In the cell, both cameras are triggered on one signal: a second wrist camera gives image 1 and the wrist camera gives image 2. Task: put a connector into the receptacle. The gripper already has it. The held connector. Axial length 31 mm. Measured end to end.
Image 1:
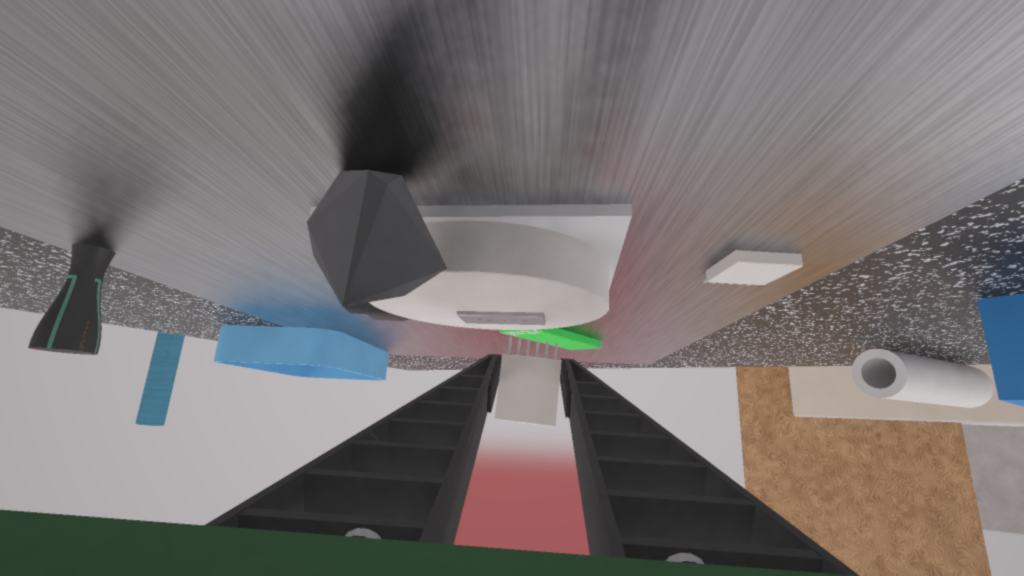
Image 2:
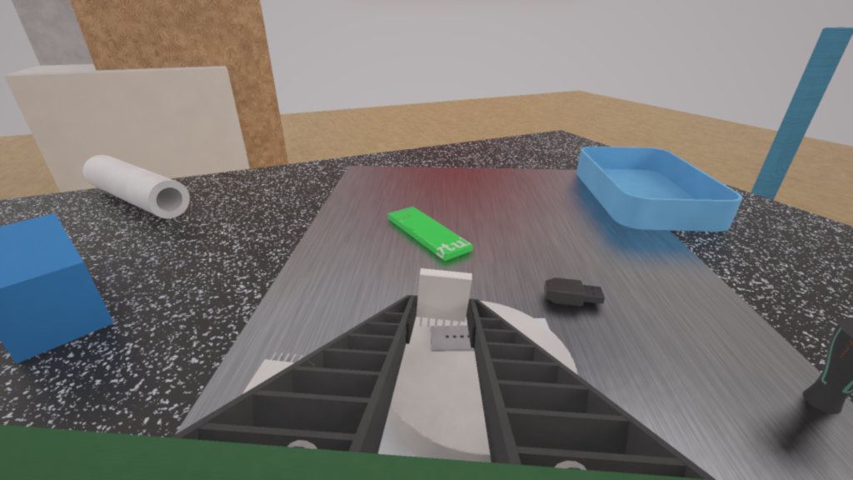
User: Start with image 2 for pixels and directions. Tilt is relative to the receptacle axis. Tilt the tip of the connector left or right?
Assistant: Right
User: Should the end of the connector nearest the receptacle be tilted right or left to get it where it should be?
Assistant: right
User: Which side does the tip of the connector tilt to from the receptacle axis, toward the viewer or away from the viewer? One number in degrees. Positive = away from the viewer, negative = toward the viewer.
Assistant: 1
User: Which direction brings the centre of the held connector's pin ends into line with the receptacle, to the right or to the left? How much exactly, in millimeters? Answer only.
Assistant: Right, 12.5 mm
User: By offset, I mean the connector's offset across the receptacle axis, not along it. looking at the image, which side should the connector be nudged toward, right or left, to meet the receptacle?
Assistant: right
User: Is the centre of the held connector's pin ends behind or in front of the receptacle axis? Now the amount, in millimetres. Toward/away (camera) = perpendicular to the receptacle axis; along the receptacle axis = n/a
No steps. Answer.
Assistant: In front, 3.6 mm
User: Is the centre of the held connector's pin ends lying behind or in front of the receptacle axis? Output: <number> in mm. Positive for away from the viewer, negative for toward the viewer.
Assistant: -3.6
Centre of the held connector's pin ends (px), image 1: x=533, y=339
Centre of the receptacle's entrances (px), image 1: x=502, y=320
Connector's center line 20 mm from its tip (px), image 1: x=528, y=393
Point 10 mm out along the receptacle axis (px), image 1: x=500, y=346
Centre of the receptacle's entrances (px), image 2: x=465, y=336
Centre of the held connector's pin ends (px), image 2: x=439, y=327
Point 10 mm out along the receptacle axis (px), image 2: x=466, y=320
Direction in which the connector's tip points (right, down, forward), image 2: [-0.07, 0.86, 0.51]
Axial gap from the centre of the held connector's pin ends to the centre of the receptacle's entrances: 7.6 mm
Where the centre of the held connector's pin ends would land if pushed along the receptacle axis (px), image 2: x=439, y=339
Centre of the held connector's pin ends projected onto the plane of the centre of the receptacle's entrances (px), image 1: x=534, y=320
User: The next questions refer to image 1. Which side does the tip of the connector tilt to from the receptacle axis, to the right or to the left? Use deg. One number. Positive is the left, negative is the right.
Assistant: -4
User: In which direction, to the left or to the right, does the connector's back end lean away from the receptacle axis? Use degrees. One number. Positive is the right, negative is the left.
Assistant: -4
